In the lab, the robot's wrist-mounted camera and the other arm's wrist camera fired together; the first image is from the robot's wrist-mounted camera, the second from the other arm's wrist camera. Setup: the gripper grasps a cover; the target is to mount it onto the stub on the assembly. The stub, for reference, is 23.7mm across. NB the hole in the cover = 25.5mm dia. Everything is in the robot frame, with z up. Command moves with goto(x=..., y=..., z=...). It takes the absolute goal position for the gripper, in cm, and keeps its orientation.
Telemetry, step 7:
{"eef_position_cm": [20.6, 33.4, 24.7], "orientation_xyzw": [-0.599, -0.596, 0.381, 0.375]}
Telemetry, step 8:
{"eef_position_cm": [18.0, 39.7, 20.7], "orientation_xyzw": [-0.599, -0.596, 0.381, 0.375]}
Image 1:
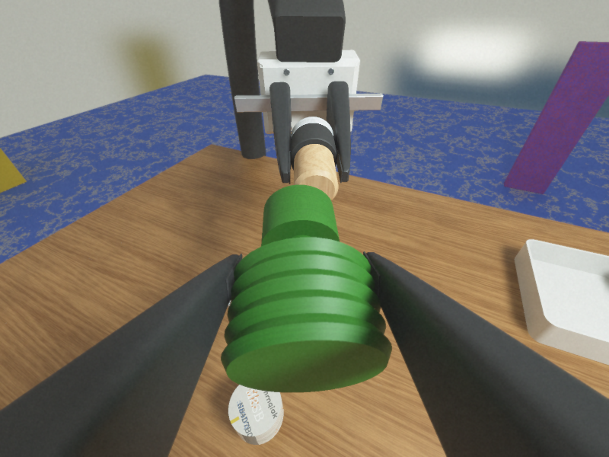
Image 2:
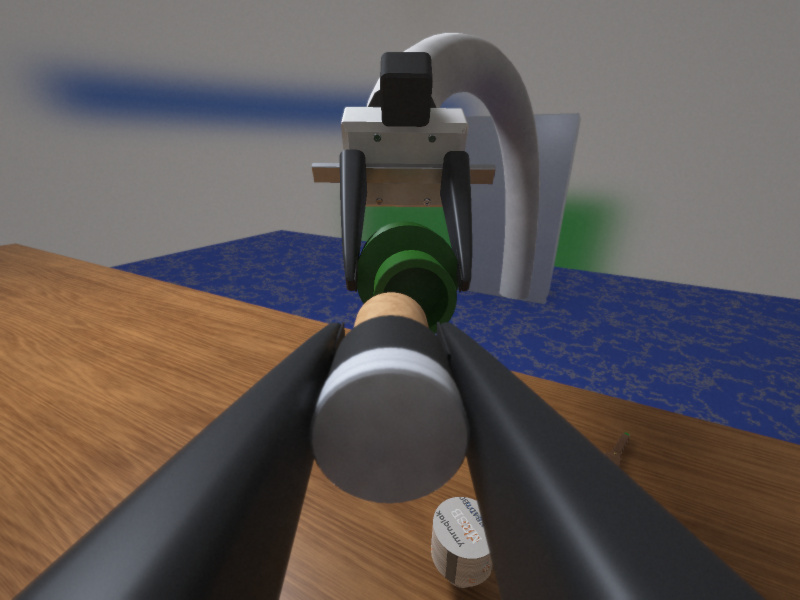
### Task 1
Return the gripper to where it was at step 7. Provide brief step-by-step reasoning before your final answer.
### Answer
Now at [18.0, 39.7, 20.7]
Move by [2.6, -6.3, 4.0]
x: 18.0 + 2.6 = 20.6
y: 39.7 - 6.3 = 33.4
z: 20.7 + 4.0 = 24.7
So: goto(x=20.6, y=33.4, z=24.7)
